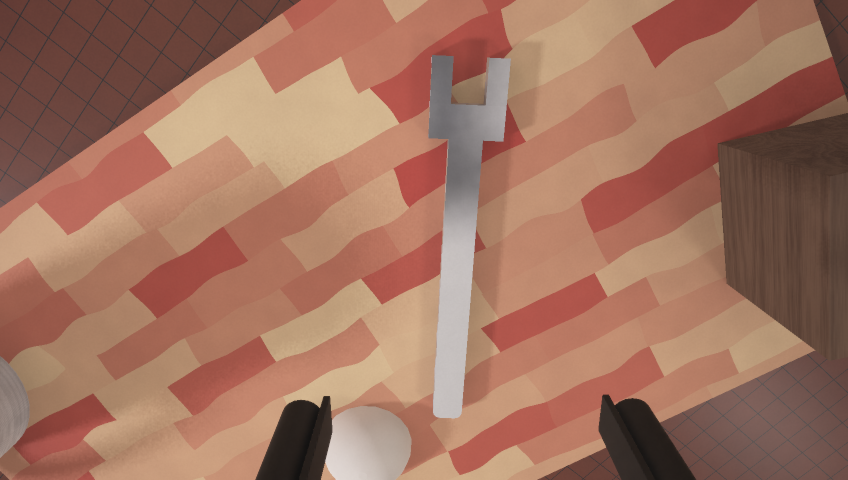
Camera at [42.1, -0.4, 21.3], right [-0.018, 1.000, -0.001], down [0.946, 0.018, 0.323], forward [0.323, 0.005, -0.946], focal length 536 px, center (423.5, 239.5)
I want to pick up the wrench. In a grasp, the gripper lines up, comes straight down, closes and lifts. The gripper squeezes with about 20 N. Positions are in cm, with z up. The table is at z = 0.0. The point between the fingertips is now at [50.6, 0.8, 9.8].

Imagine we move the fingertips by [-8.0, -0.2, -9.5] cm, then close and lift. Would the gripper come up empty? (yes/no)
no

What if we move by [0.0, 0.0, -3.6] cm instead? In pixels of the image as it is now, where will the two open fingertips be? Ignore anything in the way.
[350, 341] and [564, 340]

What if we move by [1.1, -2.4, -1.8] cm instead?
[261, 404] and [494, 403]

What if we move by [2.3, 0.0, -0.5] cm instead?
[337, 472] and [583, 471]

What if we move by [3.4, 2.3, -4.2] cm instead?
[420, 421] and [616, 420]

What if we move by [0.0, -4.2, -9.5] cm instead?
[267, 270] and [429, 269]

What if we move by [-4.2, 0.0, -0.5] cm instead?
[328, 251] and [614, 249]

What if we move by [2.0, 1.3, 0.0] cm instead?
[382, 477] and [638, 476]
